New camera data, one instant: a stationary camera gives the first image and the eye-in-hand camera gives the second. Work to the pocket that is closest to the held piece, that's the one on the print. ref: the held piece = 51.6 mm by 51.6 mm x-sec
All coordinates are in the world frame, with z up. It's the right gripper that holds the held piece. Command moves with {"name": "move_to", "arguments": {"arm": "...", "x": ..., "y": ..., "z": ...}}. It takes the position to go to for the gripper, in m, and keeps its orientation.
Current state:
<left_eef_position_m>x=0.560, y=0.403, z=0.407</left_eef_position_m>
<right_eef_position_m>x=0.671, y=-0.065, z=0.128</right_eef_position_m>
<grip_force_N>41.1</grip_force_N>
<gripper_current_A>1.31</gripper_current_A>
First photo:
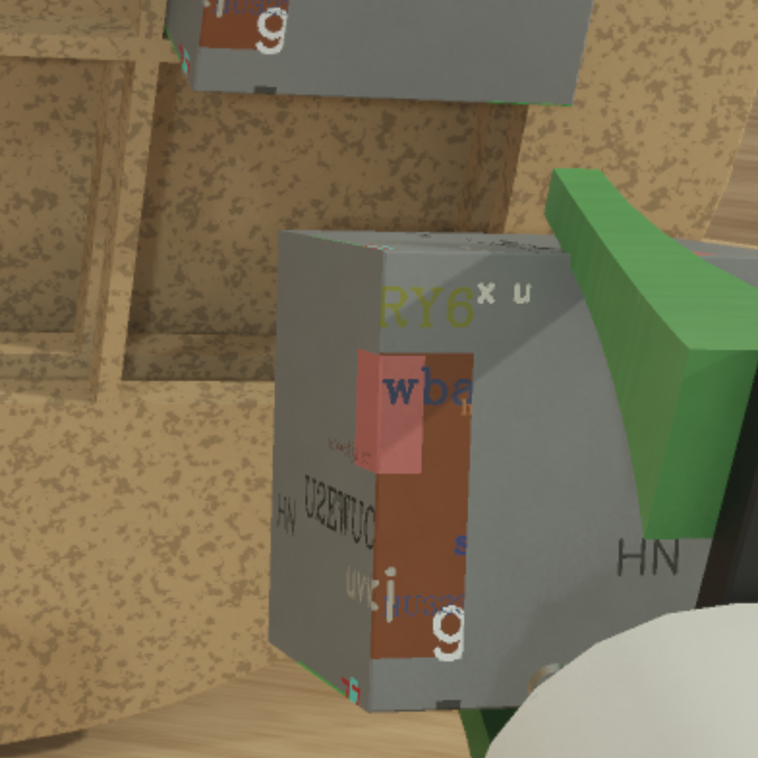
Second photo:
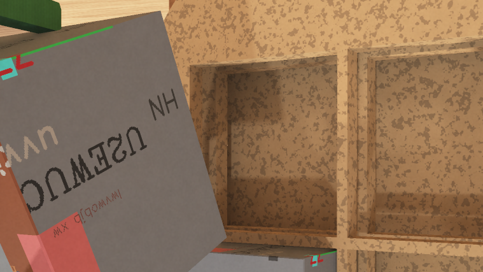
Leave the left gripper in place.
{"name": "move_to", "arguments": {"arm": "left", "x": 0.560, "y": 0.403, "z": 0.407}}
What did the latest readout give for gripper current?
1.31 A
